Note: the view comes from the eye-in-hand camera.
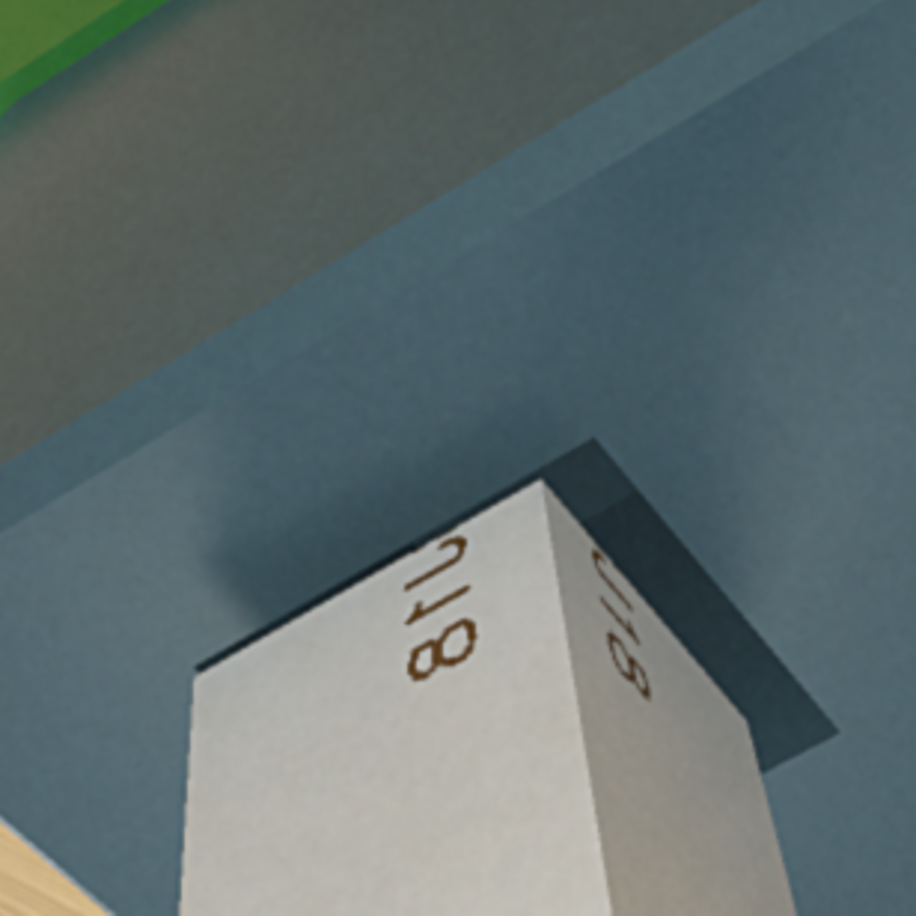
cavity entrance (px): [525, 700]
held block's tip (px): [478, 696]
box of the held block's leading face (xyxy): [194, 475, 745, 891]
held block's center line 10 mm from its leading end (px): [498, 882]
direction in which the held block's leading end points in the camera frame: [-0.13, -0.48, 0.87]
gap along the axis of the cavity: 2.8 mm
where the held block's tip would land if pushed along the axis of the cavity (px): [477, 651]

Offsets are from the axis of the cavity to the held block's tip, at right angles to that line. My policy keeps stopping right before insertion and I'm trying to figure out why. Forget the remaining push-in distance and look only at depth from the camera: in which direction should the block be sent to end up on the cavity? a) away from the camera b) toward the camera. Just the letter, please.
a

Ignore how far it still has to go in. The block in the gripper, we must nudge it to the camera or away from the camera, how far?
Away from the camera, 3.2 mm.

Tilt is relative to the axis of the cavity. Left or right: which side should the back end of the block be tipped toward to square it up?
Left

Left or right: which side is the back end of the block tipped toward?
Right

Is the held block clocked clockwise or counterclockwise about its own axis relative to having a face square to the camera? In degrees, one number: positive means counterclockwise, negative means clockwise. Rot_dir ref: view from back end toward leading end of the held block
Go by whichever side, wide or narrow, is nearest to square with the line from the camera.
29

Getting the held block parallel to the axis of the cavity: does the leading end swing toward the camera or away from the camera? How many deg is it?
away, 1 deg

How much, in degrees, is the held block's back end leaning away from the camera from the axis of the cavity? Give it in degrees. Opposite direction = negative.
1

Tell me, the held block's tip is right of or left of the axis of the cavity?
left

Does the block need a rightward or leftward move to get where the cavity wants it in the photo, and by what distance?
Rightward, 2.1 mm

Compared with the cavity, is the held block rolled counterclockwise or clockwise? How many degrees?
clockwise, 1 deg
